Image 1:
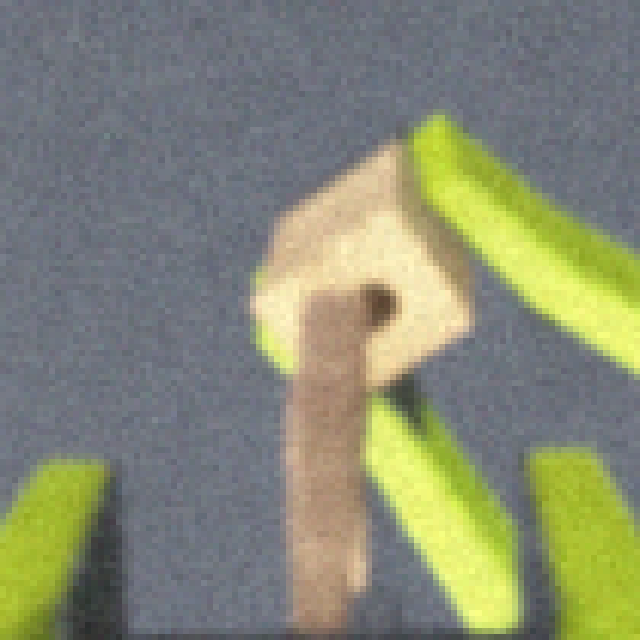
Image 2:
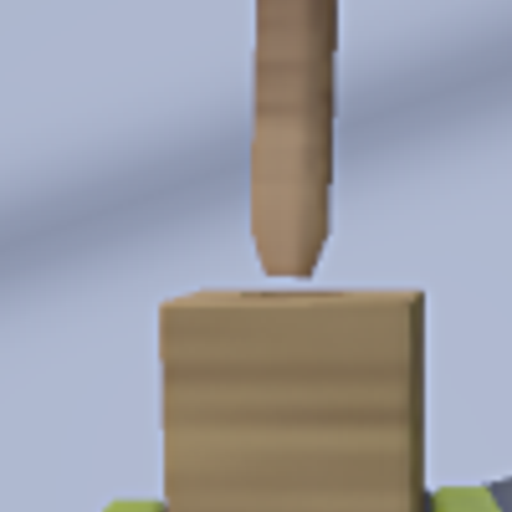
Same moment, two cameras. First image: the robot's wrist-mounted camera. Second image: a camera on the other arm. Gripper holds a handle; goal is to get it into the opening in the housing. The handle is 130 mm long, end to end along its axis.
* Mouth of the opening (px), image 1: (362, 313)
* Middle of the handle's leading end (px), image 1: (334, 298)
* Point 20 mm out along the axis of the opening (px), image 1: (354, 370)
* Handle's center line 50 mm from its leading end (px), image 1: (328, 448)
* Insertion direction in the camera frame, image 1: [0.05, -0.37, 0.93]
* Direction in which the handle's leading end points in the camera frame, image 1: [0.00, -0.34, 0.94]
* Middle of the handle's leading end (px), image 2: (287, 276)
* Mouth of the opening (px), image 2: (296, 294)
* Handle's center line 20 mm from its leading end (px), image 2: (295, 41)
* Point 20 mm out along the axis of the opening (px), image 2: (291, 54)
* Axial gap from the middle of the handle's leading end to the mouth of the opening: 1.4 mm
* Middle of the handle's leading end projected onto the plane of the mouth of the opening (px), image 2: (288, 292)
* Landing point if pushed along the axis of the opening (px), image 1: (335, 295)
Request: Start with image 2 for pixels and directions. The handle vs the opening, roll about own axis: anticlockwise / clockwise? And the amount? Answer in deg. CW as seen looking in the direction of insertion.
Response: Clockwise, 34°
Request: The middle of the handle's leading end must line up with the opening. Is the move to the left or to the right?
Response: Right
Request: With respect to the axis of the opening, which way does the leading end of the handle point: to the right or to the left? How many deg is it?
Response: Left, 3°
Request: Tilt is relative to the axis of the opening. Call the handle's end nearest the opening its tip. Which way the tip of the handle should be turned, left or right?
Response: It should be turned to the right.
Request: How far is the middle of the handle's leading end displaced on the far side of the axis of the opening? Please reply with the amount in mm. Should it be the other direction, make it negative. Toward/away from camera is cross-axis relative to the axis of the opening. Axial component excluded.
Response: 3.9
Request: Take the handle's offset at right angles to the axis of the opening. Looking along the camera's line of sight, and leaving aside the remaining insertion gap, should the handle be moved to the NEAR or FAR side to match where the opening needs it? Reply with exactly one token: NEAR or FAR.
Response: NEAR
